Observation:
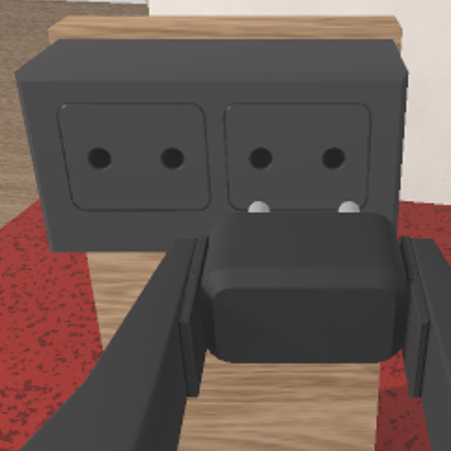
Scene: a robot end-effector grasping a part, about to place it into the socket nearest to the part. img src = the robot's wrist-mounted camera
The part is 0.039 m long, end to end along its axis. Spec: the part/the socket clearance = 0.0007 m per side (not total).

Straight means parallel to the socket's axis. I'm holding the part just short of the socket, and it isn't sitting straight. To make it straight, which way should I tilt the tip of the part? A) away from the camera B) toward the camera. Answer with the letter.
A
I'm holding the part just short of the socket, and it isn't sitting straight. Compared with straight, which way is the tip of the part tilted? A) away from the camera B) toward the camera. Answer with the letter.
B
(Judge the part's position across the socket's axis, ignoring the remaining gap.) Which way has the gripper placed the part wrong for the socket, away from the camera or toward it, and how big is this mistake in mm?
Toward the camera, 3.5 mm.
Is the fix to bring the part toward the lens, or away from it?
Away from the lens, 3.5 mm.
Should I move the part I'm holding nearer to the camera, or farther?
I should move it farther.
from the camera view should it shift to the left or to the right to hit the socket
to the left
